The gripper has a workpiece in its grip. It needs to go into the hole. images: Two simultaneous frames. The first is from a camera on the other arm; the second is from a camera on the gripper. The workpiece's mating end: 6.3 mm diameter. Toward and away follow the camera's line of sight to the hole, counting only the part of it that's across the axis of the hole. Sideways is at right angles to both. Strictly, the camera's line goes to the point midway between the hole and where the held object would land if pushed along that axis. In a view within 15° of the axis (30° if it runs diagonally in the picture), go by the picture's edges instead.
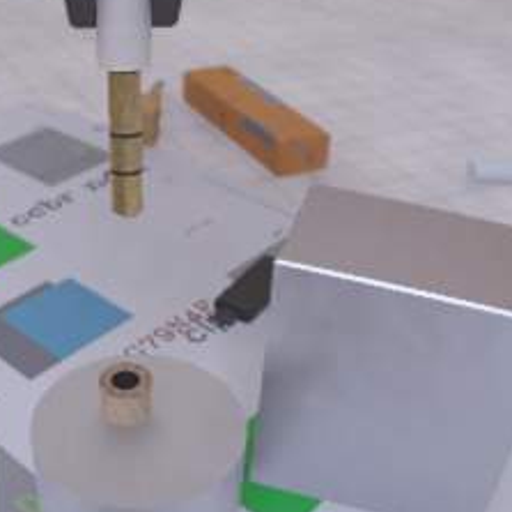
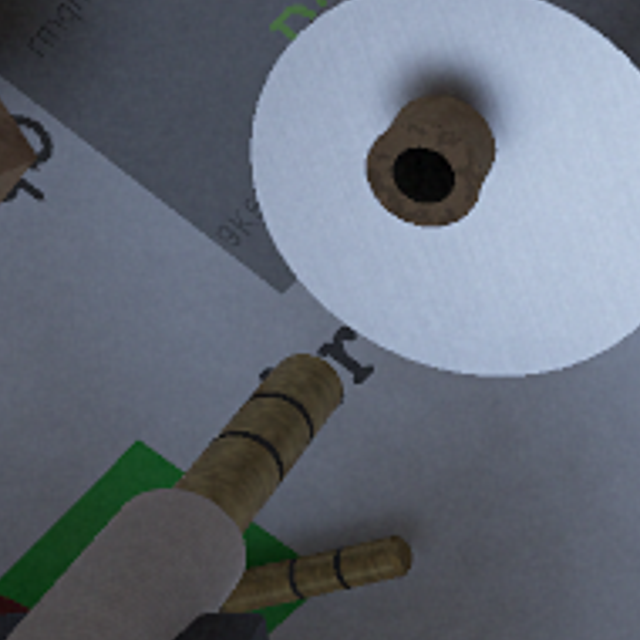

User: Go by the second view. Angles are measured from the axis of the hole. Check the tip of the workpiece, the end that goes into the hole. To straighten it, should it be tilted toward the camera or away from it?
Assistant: Toward the camera

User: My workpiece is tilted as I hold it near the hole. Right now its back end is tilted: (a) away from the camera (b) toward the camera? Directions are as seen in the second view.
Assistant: b

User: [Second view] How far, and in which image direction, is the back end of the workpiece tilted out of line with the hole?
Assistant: 4° to the left
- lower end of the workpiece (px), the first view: (127, 213)
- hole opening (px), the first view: (125, 380)
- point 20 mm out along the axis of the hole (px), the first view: (123, 310)
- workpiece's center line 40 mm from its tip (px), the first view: (123, 12)
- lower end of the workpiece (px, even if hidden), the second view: (310, 381)
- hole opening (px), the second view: (423, 175)
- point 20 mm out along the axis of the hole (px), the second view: (372, 258)
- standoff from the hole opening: 44.1 mm
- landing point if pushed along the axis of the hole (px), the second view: (434, 175)
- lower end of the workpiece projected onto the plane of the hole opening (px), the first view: (130, 380)
